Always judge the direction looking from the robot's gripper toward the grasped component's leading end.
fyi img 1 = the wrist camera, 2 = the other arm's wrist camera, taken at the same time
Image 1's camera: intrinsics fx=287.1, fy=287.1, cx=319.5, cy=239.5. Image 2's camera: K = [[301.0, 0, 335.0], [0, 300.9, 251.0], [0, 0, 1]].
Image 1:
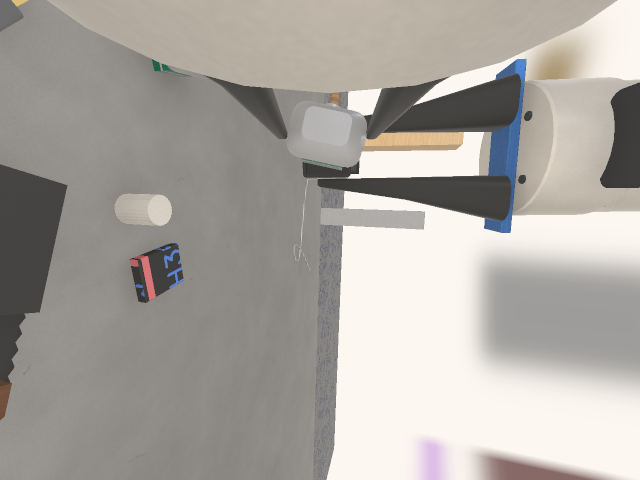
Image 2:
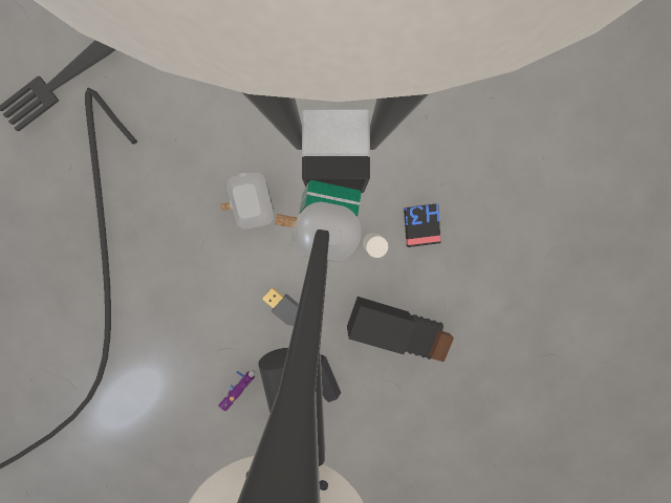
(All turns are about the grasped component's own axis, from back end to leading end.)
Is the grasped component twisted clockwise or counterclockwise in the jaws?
clockwise
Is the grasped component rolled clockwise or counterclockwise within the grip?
clockwise
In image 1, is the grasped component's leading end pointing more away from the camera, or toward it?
away
